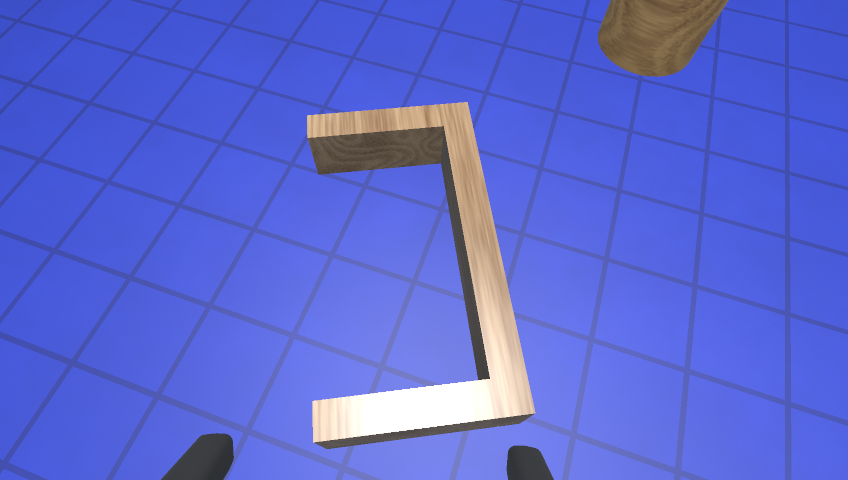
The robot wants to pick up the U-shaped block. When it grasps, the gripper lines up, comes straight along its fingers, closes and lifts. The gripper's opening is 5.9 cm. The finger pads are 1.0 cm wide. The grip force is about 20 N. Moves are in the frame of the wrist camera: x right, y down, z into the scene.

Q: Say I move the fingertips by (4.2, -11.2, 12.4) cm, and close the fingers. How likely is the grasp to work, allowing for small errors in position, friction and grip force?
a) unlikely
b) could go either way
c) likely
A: a

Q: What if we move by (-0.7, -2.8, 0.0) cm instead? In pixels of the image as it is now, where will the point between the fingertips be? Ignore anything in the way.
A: (338, 325)
